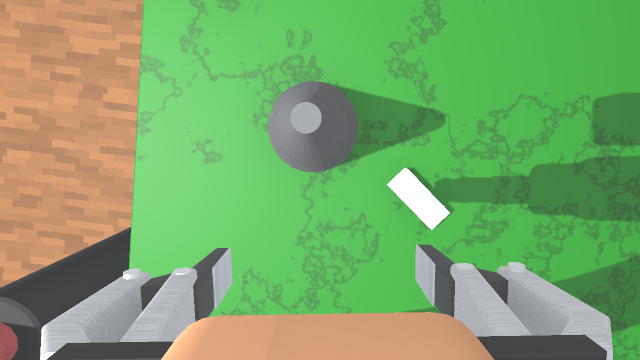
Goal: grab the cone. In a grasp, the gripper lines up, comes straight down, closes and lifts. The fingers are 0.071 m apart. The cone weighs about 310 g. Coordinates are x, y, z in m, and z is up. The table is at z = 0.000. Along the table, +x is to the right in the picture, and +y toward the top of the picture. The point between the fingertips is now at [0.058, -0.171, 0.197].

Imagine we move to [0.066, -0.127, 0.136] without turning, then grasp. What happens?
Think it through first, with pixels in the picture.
Open fingertips: [273, 148] and [403, 145]
Their height above the table: 0.136 m
Way in: clear.
The fingers overlap it by 0.014 m from their tips.
They only catch its edge, so the first finger pushes it aside.
Answer: A finger catches its edge, and pushes it aside.

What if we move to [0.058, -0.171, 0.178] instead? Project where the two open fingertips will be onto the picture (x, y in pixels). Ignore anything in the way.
[242, 249] and [403, 246]

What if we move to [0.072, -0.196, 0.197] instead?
[269, 327] and [449, 324]

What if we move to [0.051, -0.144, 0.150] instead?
[240, 182] and [379, 179]

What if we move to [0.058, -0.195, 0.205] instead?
[227, 337] and [419, 334]
